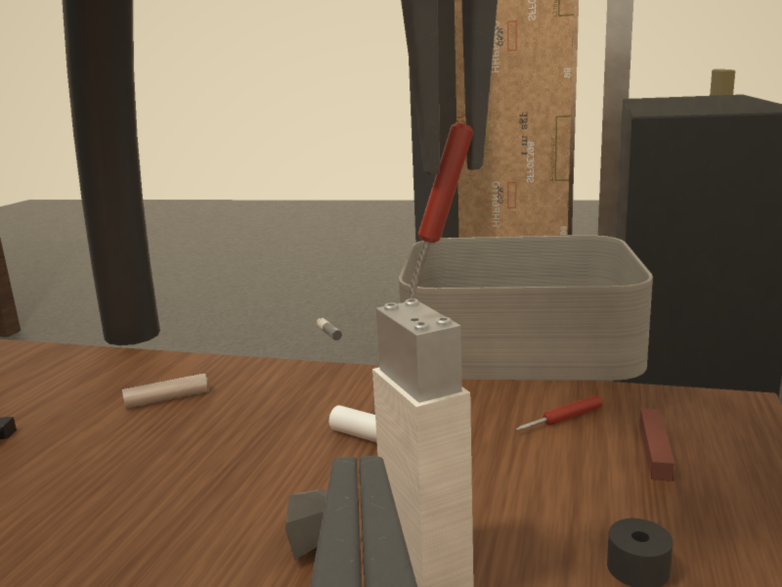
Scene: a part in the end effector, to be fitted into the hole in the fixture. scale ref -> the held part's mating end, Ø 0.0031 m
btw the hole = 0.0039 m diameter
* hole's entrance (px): (414, 319)
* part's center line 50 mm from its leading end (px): (443, 190)
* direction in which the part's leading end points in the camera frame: [-0.28, 0.94, 0.21]
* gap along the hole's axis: 10 mm
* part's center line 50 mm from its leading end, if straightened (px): (405, 186)
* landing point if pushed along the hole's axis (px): (410, 319)

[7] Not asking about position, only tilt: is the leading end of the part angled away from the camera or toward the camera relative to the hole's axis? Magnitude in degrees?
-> toward, 6°

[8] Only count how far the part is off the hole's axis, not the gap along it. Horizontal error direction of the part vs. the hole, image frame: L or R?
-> L

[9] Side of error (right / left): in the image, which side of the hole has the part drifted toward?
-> Left
